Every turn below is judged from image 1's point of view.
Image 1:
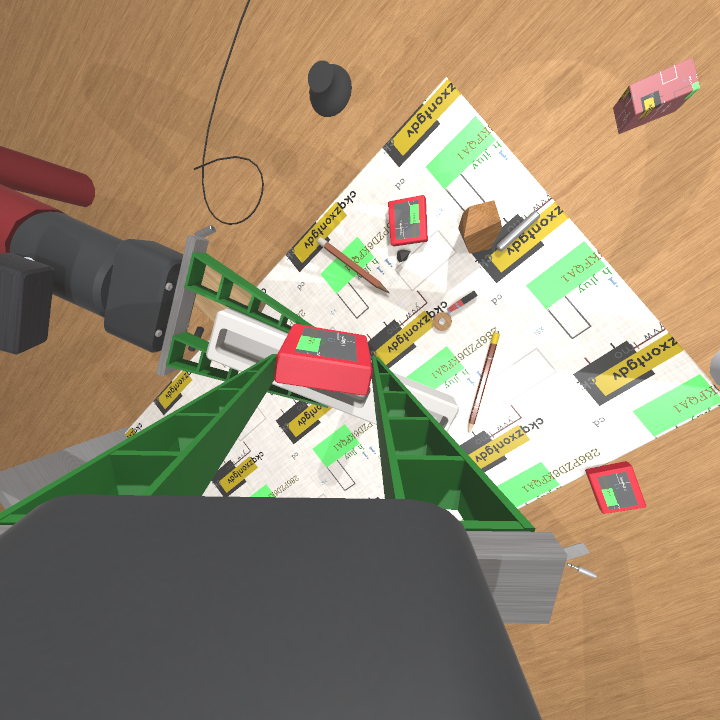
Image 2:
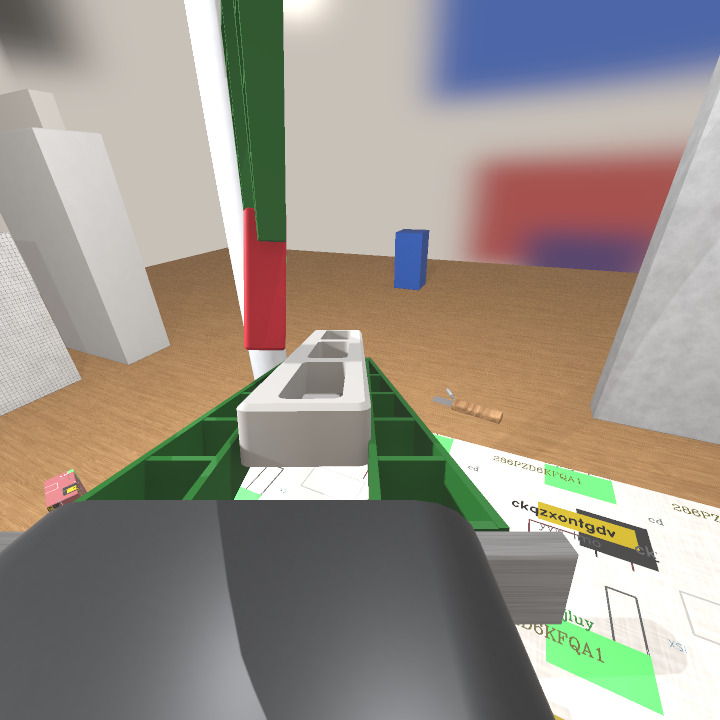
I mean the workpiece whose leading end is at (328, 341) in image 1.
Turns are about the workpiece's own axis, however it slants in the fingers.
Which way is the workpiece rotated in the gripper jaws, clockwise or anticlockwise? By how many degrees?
9.1° clockwise
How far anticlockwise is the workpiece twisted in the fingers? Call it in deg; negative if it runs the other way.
-9.1
